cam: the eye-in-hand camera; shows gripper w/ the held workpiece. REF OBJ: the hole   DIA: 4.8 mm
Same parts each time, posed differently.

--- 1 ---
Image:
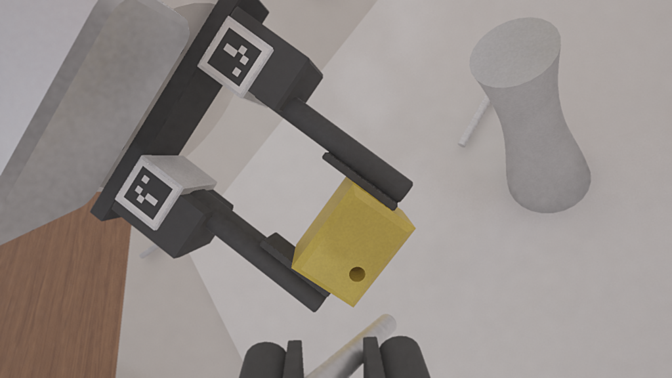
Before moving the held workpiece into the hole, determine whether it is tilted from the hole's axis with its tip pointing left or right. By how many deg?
Right, 24 degrees
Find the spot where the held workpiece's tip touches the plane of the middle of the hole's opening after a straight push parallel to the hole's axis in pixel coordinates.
(371, 271)
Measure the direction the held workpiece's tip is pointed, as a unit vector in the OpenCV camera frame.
[0.45, 0.02, 0.89]

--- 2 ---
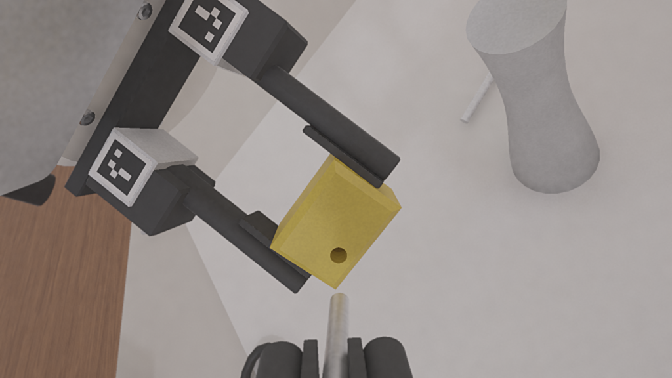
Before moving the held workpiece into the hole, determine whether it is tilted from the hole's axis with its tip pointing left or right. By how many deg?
Right, 2 degrees
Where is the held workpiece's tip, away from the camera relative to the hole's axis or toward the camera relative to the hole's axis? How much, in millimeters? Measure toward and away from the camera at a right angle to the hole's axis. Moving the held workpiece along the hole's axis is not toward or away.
Away, 1.1 mm
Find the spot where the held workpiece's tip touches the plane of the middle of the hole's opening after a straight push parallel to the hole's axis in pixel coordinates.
(338, 258)
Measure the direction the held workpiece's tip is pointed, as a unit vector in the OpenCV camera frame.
[0.04, -0.25, 0.97]

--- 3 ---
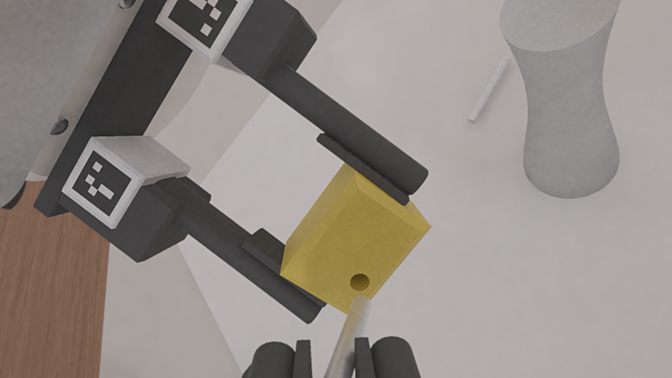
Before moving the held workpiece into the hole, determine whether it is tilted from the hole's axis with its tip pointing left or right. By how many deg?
Right, 15 degrees
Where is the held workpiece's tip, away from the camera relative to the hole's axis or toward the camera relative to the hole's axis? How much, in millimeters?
Away, 0.9 mm
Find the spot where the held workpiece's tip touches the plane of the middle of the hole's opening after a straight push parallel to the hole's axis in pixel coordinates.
(358, 286)
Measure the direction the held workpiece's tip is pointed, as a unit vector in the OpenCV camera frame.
[0.23, -0.21, 0.95]

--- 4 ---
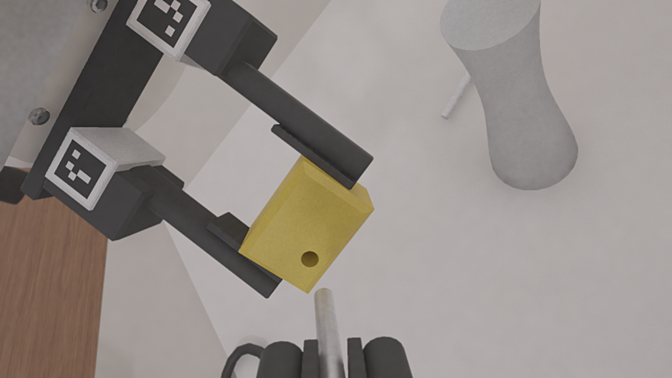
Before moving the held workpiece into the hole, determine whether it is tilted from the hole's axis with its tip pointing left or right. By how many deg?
Left, 4 degrees
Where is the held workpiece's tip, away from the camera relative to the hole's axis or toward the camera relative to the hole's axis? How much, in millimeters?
Toward, 0.3 mm
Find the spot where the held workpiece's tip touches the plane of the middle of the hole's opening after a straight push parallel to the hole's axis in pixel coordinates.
(323, 258)
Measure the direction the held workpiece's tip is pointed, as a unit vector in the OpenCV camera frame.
[-0.10, -0.33, 0.94]

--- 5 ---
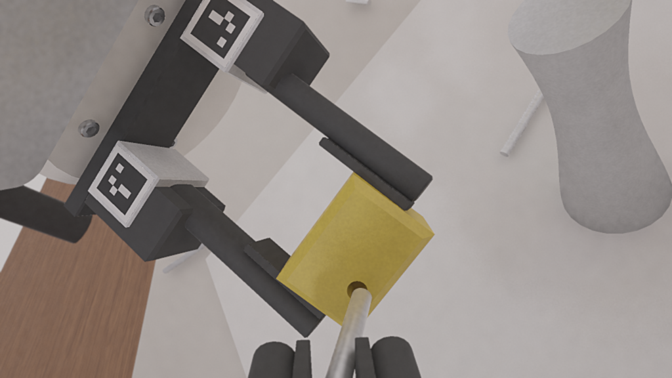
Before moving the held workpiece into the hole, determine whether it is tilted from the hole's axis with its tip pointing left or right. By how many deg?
Right, 8 degrees
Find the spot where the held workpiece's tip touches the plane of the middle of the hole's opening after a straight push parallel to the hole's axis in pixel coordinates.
(362, 291)
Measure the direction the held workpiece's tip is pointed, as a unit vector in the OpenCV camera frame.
[0.23, -0.32, 0.92]

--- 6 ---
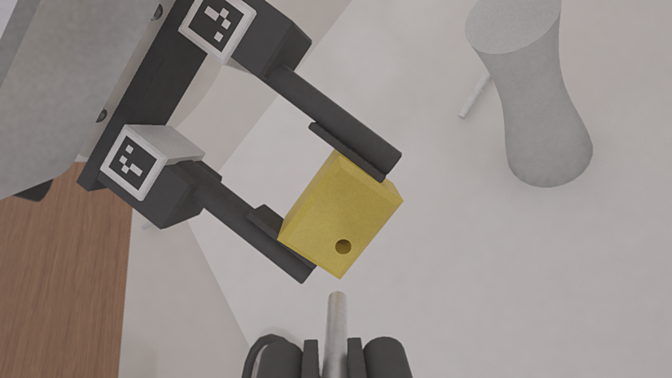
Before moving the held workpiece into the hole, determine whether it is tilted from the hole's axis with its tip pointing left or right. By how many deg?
Right, 2 degrees
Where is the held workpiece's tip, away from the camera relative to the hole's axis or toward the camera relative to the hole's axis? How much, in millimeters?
Away, 0.5 mm
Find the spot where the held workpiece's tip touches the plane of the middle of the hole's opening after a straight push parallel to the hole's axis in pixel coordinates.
(336, 248)
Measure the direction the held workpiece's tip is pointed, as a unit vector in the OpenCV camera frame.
[0.02, -0.27, 0.96]

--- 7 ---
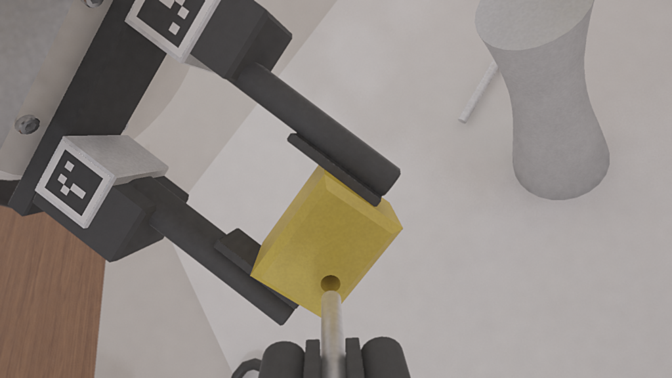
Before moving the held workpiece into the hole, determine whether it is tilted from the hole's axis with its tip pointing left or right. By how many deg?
0 degrees
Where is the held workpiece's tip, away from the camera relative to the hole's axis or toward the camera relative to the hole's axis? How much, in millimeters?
0.0 mm
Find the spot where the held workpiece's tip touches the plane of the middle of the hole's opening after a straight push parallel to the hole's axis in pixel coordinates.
(330, 284)
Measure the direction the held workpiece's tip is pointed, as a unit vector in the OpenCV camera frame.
[-0.03, -0.28, 0.96]

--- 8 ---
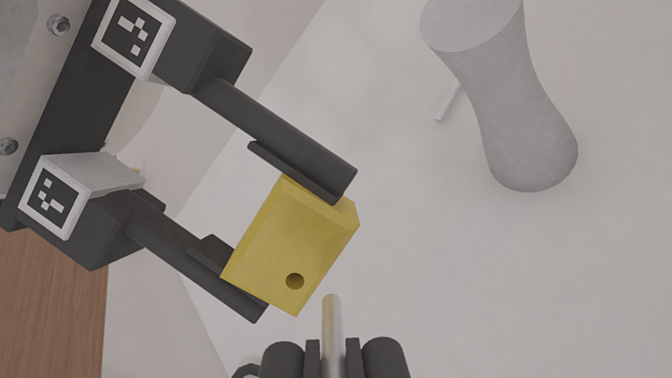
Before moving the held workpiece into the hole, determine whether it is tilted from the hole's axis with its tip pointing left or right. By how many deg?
0 degrees
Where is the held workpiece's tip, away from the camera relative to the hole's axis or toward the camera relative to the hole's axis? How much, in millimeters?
Toward, 1.6 mm
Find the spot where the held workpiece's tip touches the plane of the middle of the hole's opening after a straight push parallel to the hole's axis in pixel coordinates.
(330, 277)
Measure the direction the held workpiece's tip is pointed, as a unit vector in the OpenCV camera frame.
[-0.03, -0.24, 0.97]
